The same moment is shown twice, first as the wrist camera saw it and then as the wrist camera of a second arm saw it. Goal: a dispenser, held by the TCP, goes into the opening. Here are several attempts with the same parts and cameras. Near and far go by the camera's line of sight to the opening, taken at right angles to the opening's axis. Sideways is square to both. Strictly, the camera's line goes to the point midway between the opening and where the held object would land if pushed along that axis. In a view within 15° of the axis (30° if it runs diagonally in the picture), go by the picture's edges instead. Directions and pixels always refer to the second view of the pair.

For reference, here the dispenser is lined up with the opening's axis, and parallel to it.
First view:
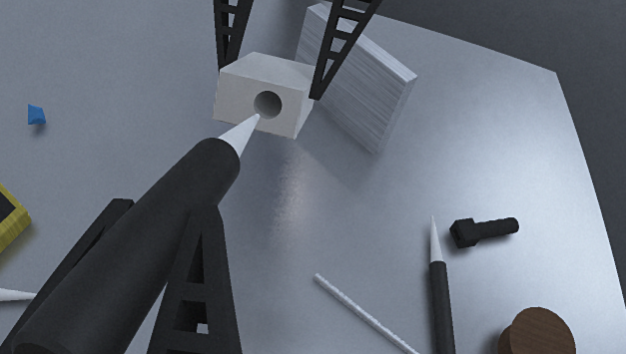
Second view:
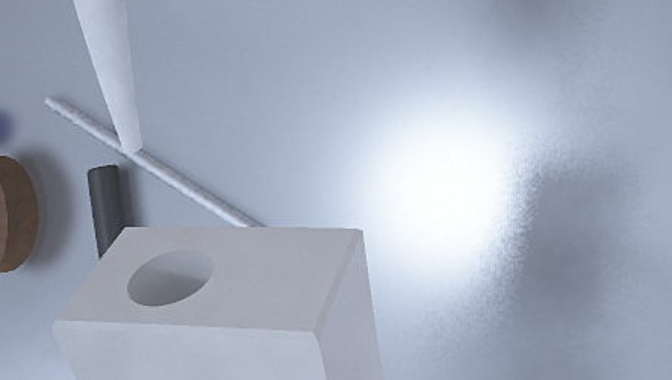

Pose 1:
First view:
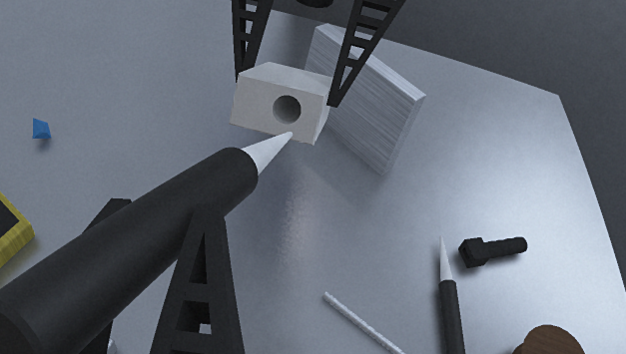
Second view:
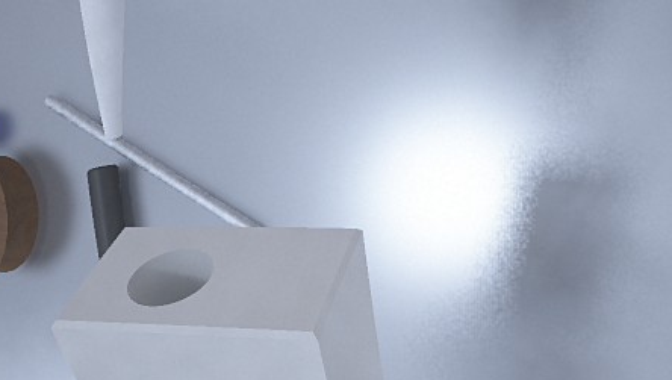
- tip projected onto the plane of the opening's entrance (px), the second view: [148, 254]

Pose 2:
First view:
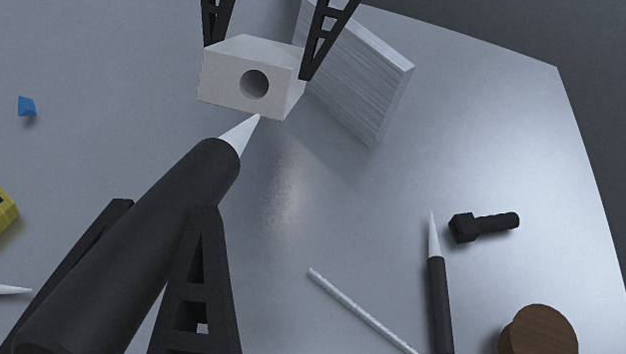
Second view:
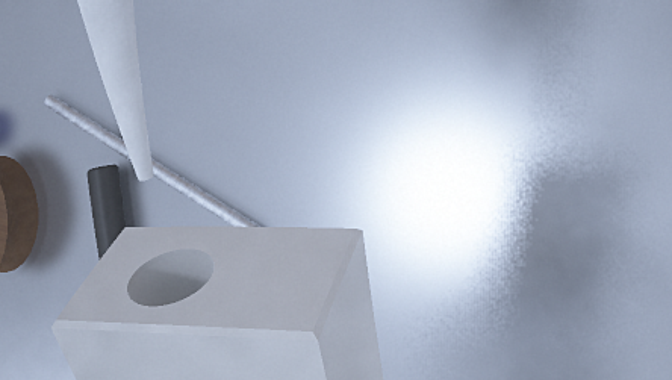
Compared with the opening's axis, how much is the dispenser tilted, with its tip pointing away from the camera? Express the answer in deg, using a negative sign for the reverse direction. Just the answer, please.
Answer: 0
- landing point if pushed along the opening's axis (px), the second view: [162, 235]
